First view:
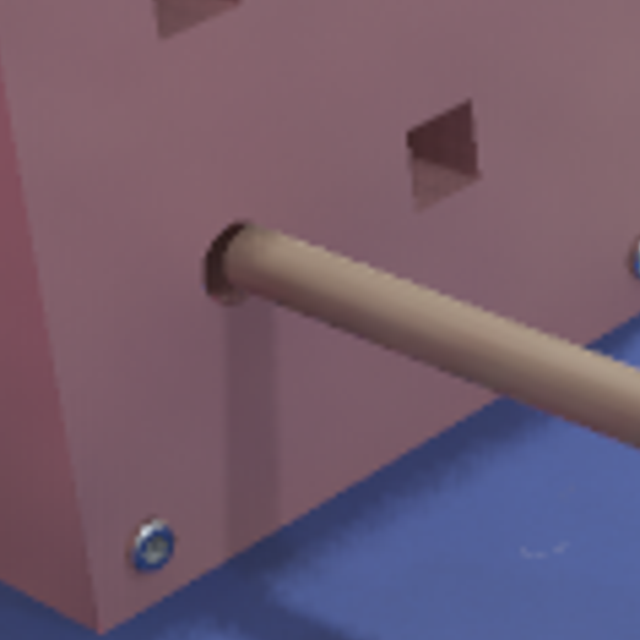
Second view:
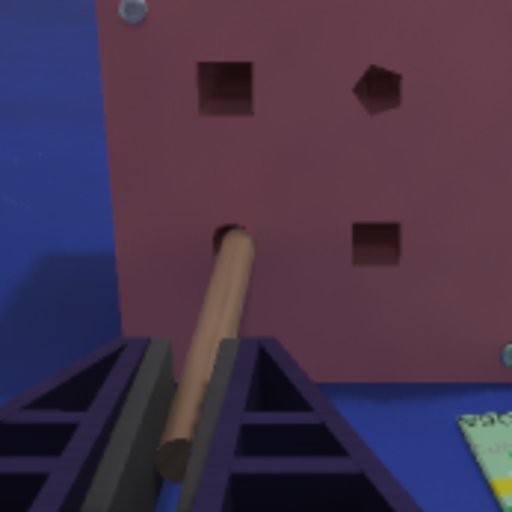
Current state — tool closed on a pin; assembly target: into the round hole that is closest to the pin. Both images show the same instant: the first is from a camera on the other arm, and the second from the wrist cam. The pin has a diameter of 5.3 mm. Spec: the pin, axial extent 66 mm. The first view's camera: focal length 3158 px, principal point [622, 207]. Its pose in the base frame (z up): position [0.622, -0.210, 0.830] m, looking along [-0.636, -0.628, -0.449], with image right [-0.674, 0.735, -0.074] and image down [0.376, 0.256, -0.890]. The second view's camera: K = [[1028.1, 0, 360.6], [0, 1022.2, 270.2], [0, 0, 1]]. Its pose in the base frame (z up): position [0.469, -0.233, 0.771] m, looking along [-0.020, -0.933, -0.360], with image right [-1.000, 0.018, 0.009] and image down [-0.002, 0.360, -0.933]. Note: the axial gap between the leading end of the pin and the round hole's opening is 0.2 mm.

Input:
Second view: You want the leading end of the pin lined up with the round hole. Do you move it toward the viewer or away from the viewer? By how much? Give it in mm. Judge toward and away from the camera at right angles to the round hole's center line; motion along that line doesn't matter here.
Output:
Away, 0.4 mm
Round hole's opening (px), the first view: [236, 263]
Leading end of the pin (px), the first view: [249, 257]
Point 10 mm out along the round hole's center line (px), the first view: [321, 298]
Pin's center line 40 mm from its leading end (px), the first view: [623, 403]
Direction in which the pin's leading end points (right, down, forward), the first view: [-0.74, -0.25, 0.63]
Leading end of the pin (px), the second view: [239, 244]
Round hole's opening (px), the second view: [231, 244]
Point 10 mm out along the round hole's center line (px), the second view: [224, 266]
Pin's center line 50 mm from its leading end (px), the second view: [200, 389]
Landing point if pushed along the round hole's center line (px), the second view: [239, 243]
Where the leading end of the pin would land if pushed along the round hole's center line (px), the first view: [248, 257]

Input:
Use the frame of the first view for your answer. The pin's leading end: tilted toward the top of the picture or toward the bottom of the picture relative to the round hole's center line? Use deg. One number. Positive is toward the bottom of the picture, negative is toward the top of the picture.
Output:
1
